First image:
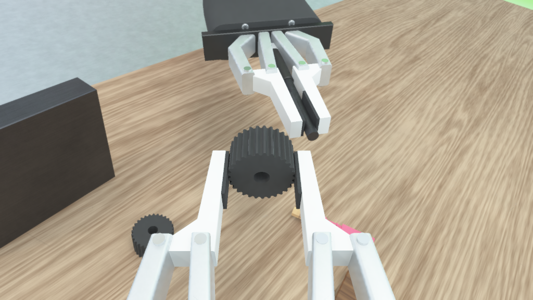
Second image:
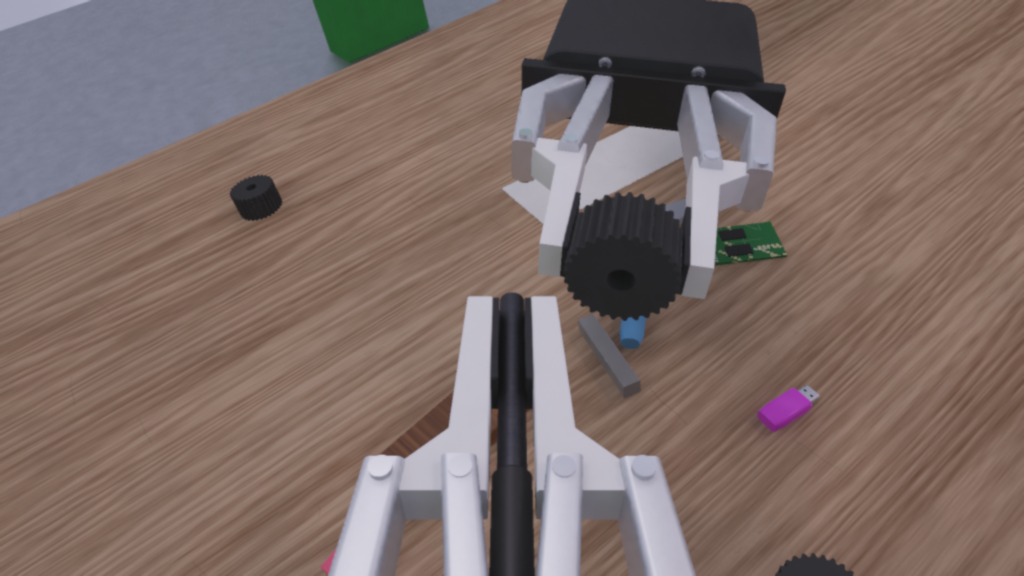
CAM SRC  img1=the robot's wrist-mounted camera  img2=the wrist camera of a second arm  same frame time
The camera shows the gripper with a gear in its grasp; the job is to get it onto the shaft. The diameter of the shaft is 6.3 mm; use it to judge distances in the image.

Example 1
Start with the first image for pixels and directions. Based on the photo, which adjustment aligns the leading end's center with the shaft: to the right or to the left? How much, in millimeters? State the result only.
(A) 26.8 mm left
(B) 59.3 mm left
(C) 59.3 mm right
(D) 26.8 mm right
D
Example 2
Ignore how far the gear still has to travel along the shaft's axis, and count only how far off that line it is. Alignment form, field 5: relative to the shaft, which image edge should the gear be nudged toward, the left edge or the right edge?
Right edge
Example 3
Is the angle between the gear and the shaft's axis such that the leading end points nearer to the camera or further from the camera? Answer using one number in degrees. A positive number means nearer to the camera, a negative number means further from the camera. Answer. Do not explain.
-5
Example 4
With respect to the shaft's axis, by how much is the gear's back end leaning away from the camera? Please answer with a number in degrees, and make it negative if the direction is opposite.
-5
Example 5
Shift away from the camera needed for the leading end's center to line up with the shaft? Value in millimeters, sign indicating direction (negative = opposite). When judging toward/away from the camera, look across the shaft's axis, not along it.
11.1
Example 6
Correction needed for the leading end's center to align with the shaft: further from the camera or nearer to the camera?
further
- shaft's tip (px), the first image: (313, 136)
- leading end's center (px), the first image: (261, 149)
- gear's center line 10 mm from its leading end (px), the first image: (261, 164)
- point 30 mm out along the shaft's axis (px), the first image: (333, 179)
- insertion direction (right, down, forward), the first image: [-0.22, -0.70, 0.68]
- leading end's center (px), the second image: (621, 280)
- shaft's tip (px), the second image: (512, 300)
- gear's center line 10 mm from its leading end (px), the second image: (624, 255)
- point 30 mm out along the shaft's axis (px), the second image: (512, 229)
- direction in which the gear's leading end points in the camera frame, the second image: [-0.21, 0.69, -0.70]
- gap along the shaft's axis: 6.0 mm
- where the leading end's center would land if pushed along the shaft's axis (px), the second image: (623, 295)
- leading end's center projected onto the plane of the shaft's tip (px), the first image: (259, 141)
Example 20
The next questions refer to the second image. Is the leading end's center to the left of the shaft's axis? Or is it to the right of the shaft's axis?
right
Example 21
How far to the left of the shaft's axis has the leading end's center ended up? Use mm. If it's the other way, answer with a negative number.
-29.0
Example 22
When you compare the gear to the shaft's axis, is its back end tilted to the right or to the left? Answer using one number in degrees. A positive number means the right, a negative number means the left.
12
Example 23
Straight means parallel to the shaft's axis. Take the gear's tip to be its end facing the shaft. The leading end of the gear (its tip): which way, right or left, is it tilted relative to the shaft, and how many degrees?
Left, 12°
